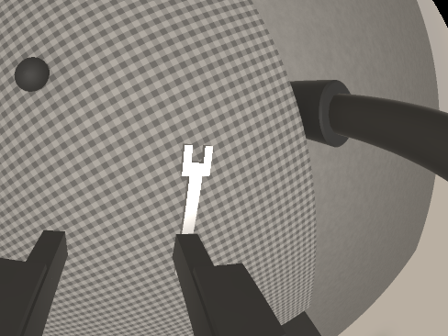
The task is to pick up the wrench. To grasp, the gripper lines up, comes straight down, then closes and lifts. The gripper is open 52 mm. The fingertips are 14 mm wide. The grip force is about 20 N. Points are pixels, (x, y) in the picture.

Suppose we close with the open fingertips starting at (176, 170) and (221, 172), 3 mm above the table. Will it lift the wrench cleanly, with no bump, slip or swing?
Yes
